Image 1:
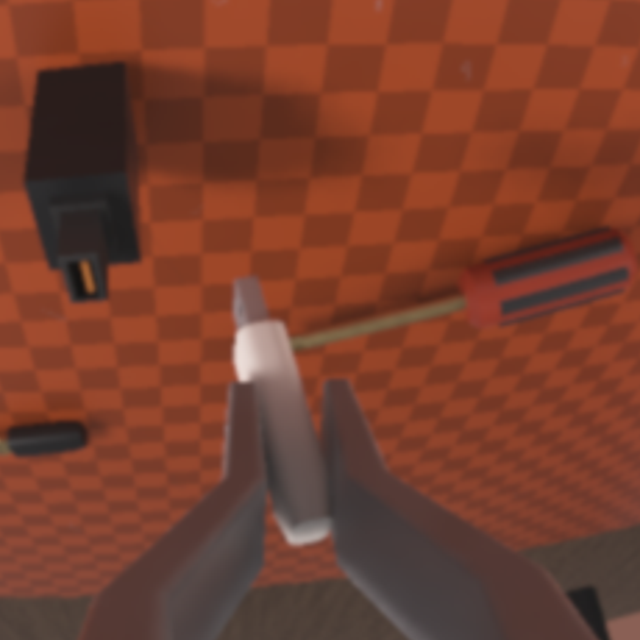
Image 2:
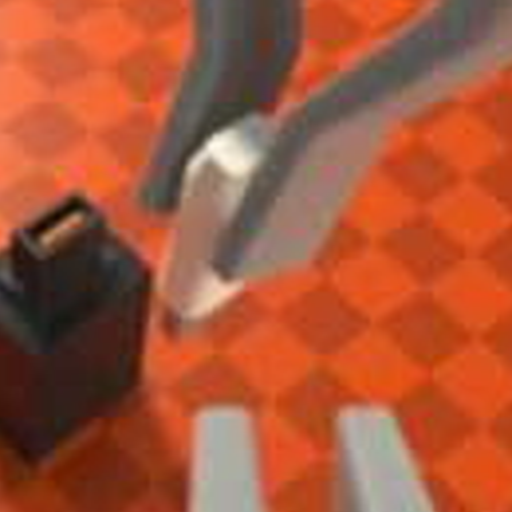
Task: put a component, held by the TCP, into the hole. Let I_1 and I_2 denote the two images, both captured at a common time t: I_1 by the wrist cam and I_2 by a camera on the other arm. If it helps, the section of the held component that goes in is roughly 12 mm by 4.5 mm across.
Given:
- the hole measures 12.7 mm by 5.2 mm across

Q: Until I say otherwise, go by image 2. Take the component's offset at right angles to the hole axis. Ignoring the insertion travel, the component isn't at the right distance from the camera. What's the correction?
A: Move it farther from the camera.

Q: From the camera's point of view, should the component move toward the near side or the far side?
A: Toward the far side.

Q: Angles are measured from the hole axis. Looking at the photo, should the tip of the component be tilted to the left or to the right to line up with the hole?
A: To the right.

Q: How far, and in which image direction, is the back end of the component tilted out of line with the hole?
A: 4° to the right

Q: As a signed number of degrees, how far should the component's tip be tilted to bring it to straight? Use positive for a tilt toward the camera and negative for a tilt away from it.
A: +5°

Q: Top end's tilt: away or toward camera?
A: toward

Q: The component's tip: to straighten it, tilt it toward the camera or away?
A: Toward, by 5°.

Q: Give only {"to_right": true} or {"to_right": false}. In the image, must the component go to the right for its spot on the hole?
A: {"to_right": false}
